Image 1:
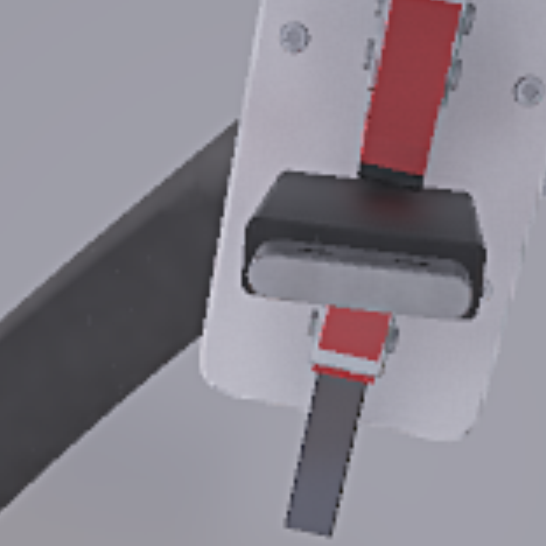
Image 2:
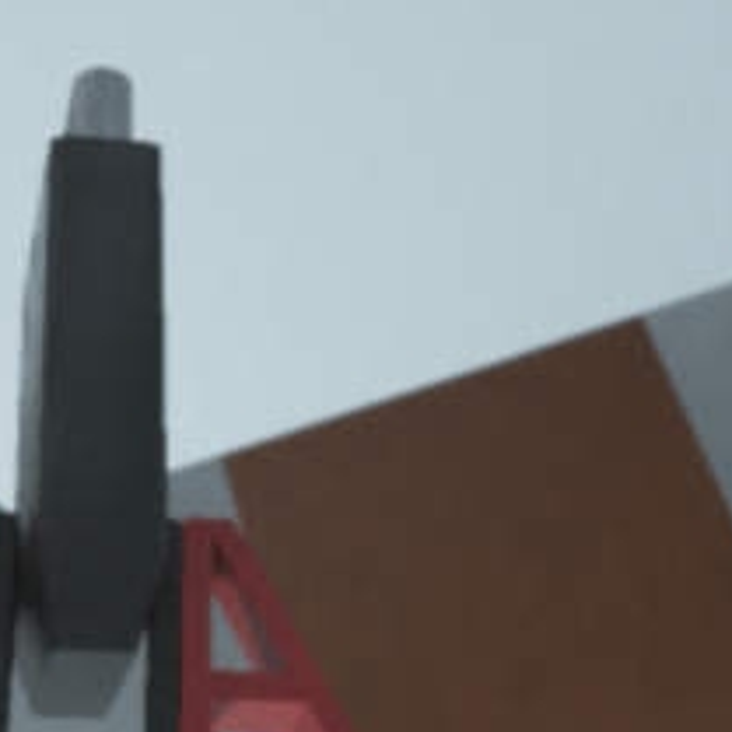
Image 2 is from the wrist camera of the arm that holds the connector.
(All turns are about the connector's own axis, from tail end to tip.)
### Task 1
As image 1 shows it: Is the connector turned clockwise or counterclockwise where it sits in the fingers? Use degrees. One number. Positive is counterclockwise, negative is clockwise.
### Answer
6
